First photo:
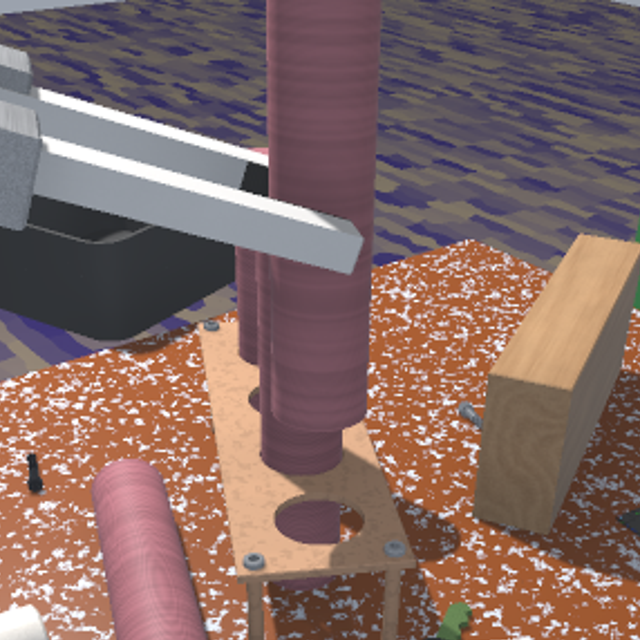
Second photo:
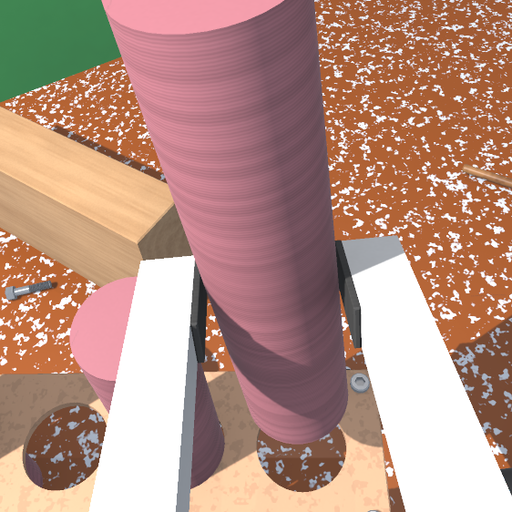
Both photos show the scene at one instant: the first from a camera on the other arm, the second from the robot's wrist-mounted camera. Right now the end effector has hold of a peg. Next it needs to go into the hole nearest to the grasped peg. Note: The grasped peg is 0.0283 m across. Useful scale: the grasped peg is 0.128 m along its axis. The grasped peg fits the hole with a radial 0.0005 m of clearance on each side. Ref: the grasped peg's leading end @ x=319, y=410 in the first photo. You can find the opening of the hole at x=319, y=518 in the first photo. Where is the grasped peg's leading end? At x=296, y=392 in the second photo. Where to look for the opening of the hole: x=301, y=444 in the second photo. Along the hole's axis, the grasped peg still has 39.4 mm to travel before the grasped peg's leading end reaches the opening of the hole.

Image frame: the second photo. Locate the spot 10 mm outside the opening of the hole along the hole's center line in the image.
x=300, y=432
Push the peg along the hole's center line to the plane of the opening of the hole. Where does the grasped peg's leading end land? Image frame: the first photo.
x=318, y=518
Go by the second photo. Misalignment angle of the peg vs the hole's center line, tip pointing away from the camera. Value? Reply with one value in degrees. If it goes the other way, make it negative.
-1
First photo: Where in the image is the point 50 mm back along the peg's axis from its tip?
x=321, y=245
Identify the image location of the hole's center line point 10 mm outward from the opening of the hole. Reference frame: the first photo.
x=319, y=492
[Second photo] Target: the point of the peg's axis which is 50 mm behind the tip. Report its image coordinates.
x=275, y=294
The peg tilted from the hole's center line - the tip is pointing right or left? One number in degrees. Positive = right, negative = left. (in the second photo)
4
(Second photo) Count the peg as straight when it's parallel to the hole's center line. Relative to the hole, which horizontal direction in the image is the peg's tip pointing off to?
Right
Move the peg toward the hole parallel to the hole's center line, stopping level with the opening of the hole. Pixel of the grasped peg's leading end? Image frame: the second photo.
x=300, y=445
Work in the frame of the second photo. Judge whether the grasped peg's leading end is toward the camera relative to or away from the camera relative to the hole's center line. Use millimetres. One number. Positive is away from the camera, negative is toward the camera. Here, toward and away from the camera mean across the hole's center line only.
-0.3
